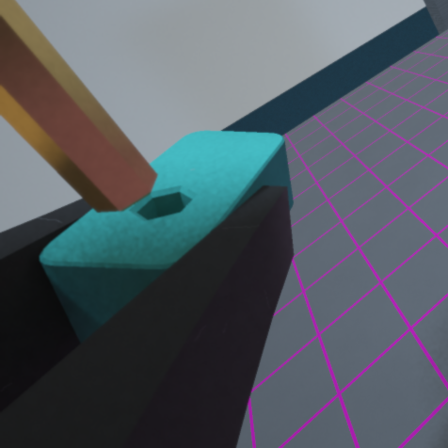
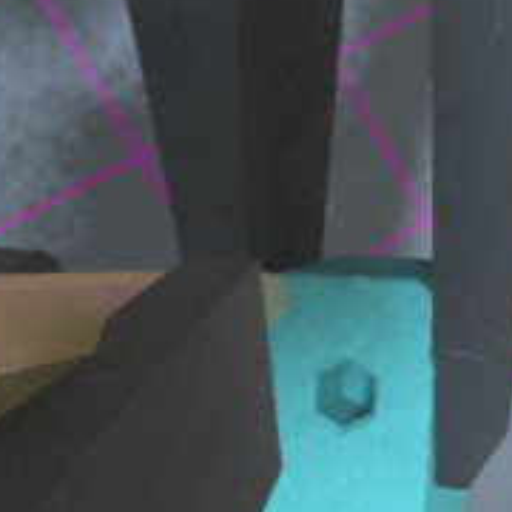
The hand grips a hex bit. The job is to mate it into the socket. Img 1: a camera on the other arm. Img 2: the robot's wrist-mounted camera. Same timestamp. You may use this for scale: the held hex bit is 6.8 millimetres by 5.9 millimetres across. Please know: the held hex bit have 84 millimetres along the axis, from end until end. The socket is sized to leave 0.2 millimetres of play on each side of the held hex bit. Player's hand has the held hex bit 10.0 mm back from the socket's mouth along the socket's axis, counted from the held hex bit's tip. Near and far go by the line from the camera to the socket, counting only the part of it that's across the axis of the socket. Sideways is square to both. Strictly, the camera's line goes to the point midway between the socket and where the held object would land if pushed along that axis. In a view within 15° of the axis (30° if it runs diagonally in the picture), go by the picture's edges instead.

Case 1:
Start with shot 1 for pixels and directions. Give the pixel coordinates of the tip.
(130, 195)

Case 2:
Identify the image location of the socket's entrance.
(164, 201)

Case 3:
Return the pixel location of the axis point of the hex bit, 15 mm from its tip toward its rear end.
(36, 89)

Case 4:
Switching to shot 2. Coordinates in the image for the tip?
(254, 301)

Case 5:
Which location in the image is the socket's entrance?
(342, 395)

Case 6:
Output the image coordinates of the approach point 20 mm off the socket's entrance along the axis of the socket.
(258, 447)

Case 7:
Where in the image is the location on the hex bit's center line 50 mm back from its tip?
(123, 323)

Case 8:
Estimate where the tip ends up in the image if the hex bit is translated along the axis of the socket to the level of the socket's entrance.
(297, 286)

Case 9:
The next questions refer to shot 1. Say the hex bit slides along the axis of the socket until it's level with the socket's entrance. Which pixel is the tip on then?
(152, 258)

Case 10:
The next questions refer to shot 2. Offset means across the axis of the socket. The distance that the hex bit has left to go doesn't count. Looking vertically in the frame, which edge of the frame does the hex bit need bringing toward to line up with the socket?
The bottom edge

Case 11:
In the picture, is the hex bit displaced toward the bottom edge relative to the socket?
No

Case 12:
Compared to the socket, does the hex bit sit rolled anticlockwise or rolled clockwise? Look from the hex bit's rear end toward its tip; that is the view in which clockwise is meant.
Anticlockwise

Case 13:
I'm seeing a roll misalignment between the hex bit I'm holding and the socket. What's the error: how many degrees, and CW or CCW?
21° CCW

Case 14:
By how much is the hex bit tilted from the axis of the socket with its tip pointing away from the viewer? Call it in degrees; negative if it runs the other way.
17

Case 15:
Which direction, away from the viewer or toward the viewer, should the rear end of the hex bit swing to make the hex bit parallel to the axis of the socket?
Away

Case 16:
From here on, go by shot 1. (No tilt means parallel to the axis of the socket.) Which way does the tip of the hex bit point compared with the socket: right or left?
Right

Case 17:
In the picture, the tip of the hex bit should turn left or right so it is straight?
left
